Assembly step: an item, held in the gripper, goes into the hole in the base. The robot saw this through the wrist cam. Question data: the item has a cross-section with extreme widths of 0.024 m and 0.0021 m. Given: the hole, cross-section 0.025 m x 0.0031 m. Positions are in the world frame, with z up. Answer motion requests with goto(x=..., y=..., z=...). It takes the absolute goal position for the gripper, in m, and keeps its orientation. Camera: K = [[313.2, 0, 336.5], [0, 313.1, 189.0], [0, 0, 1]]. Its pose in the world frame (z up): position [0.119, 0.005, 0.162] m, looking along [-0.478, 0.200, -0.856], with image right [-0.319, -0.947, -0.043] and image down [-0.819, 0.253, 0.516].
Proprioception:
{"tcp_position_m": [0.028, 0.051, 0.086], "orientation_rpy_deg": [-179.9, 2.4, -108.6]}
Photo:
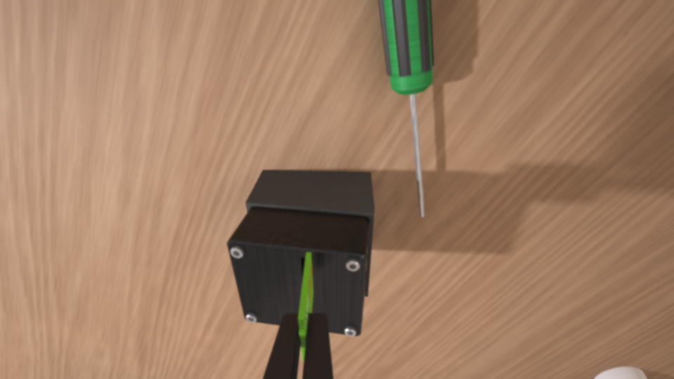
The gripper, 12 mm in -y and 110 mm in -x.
goto(x=-0.082, y=0.039, z=0.086)

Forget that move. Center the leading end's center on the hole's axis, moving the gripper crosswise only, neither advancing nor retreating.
goto(x=0.019, y=0.059, z=0.086)
